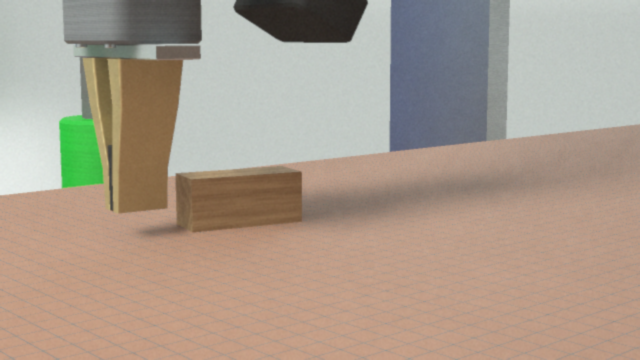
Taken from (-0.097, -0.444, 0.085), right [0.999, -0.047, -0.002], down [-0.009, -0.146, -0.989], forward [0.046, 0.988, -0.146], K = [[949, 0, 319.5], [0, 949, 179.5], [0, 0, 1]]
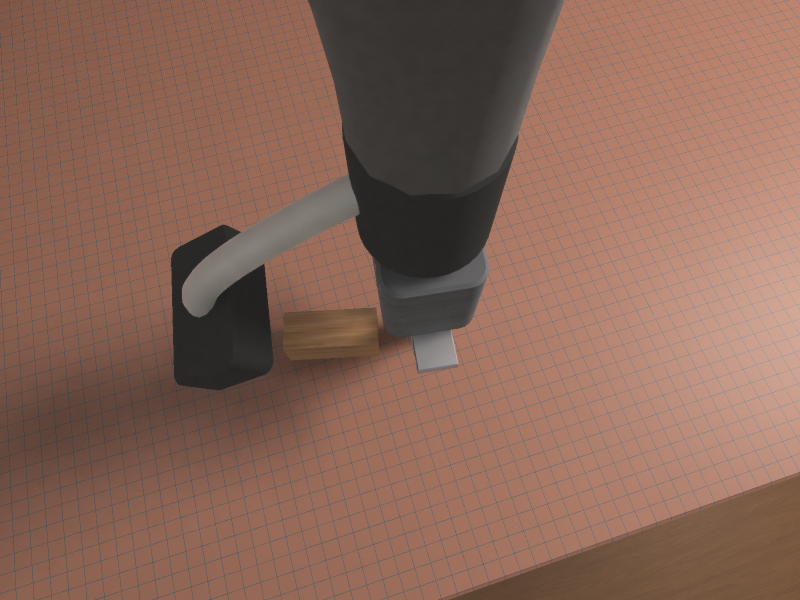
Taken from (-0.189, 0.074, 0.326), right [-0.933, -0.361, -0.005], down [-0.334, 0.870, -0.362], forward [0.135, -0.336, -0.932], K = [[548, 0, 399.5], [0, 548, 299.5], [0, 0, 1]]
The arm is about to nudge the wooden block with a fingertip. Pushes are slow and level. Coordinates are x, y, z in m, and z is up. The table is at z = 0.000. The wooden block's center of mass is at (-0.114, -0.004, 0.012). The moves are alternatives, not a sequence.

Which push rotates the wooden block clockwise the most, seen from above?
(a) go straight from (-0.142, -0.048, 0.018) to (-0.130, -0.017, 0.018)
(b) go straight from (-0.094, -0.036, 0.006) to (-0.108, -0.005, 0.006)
(a)
